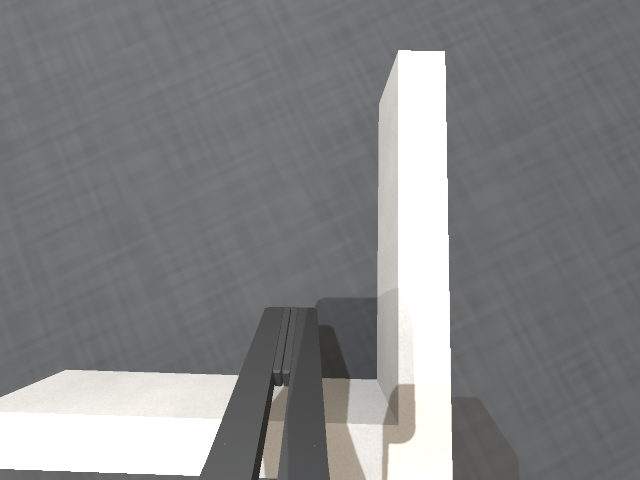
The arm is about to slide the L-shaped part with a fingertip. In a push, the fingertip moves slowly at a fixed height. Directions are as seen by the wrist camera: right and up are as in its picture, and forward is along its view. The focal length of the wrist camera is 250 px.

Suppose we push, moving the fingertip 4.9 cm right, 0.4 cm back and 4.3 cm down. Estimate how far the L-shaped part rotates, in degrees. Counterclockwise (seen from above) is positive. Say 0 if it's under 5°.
0
